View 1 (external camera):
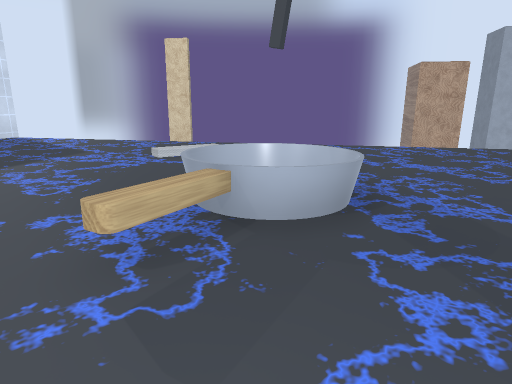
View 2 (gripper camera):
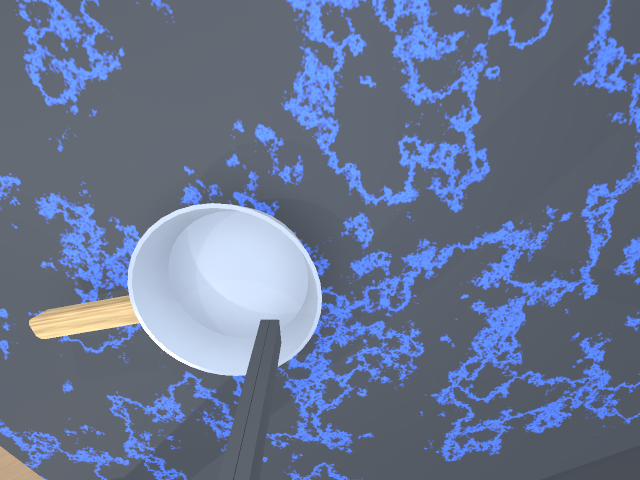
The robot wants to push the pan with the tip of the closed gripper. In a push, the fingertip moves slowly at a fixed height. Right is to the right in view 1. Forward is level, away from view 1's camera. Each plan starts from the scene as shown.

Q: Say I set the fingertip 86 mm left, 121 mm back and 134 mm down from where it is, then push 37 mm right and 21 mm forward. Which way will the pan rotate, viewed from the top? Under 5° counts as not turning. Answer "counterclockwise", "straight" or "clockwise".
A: straight

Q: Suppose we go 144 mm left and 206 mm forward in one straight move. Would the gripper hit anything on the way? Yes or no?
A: No

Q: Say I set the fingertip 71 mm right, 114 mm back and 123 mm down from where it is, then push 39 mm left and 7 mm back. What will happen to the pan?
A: It slides, and turns clockwise by about 15° (seen from above).

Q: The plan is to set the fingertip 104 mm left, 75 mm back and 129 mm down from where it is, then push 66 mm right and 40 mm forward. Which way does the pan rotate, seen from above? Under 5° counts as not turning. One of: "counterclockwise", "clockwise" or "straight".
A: clockwise

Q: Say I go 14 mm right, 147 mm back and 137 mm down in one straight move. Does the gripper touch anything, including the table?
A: Yes

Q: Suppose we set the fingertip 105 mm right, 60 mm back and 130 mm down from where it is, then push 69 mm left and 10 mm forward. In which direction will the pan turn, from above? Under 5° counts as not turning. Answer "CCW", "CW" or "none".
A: CCW

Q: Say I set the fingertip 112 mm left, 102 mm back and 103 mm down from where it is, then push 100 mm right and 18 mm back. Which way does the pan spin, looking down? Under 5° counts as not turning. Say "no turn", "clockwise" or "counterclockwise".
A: counterclockwise

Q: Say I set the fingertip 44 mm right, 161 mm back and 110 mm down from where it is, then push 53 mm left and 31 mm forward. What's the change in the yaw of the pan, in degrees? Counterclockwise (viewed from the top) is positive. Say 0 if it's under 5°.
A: -16

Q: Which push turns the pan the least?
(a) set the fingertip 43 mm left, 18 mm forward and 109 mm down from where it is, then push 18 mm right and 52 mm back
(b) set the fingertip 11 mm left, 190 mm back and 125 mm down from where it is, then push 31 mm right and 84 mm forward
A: (a)

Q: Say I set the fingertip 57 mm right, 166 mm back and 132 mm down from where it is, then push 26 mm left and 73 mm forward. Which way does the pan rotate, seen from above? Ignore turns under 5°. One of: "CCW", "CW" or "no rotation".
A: CCW

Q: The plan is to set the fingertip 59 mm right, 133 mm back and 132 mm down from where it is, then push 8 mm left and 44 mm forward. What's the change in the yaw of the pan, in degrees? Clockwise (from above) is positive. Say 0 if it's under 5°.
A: -15

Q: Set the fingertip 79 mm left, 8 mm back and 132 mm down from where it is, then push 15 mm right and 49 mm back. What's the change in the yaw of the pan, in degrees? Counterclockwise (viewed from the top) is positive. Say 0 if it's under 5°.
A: 16
